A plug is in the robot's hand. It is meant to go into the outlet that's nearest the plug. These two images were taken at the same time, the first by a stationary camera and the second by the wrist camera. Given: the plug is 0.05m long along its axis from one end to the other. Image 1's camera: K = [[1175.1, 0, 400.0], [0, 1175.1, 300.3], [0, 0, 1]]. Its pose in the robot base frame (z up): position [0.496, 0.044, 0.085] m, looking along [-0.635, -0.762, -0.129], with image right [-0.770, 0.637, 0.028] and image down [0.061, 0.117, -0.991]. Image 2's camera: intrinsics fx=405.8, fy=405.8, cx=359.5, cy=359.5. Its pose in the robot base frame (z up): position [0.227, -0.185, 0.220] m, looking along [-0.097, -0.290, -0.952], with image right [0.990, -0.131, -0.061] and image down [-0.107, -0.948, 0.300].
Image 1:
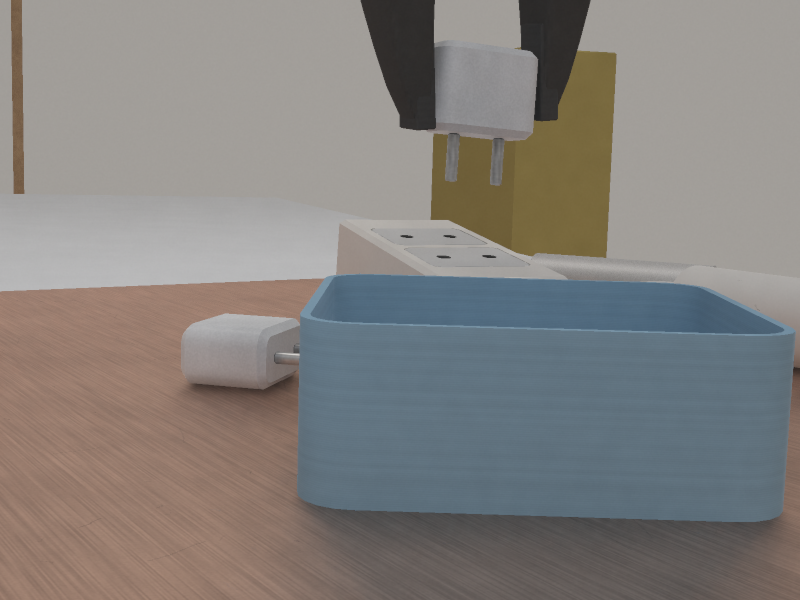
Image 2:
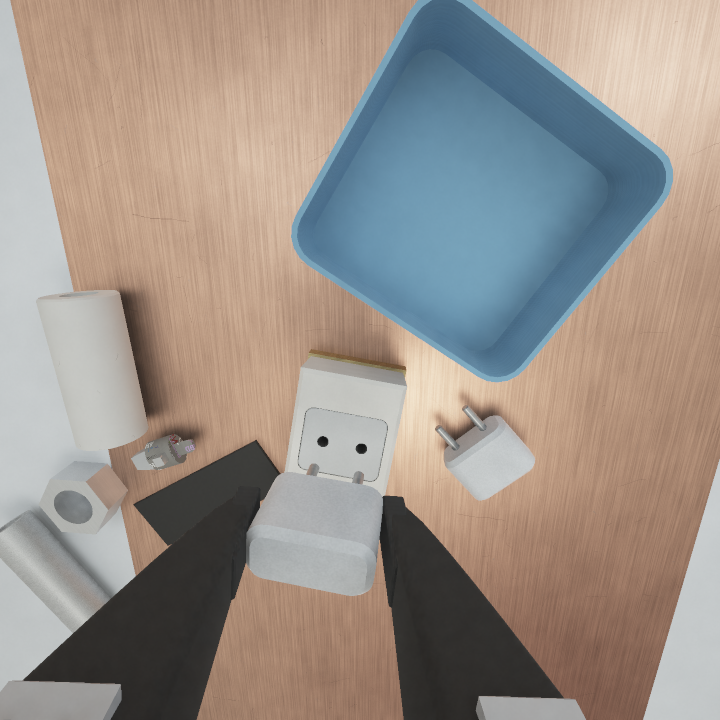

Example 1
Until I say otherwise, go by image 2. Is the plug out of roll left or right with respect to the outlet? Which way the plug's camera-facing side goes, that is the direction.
left

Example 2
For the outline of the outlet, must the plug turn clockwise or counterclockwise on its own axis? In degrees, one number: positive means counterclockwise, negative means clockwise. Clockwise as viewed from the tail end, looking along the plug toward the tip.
-3

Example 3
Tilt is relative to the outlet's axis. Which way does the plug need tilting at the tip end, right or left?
Left

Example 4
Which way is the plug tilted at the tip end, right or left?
Right

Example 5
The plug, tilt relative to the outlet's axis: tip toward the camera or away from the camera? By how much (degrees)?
toward, 10°

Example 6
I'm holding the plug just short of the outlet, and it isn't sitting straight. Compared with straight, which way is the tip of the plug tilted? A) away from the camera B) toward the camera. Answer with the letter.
B

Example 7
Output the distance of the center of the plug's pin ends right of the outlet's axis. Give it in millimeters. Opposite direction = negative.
+0.1

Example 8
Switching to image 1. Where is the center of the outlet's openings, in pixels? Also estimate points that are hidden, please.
(466,256)

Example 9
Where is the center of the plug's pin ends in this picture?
(473,183)

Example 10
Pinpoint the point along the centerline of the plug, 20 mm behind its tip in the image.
(477,128)

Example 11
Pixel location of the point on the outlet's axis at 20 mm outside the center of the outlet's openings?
(471,204)

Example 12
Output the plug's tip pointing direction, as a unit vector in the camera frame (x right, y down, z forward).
[-0.07, 1.00, 0.06]

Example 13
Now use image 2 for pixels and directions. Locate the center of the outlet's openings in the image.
(342,445)

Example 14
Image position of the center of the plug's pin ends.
(336,471)

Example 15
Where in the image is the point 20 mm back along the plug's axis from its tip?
(326,502)

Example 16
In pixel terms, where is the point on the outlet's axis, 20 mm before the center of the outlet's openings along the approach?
(338,462)

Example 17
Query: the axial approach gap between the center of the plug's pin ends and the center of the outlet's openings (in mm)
28.0 mm

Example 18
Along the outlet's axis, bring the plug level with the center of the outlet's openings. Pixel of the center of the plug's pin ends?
(342,445)

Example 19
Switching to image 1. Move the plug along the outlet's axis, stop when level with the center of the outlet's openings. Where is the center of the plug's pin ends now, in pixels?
(466,256)

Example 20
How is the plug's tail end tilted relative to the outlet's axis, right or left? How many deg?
left, 1°
